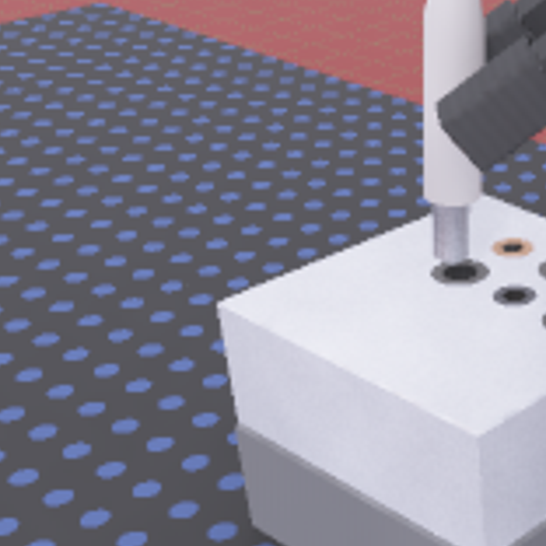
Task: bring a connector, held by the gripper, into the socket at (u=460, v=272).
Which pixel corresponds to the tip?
[450, 258]

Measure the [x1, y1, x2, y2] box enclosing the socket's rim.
[442, 264, 478, 280]

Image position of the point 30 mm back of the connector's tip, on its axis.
[453, 75]

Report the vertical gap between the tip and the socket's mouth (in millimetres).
6 mm

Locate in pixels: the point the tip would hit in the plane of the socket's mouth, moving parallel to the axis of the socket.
[453, 293]

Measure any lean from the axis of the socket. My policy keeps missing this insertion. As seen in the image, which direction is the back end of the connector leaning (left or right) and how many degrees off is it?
Right, 4 degrees

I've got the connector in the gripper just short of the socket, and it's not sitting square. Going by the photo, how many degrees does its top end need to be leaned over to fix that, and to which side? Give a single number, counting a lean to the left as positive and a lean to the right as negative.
4°

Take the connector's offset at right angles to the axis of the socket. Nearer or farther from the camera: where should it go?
farther

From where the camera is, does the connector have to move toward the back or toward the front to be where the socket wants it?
back

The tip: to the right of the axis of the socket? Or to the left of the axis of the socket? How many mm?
left, 1 mm

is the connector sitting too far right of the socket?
no
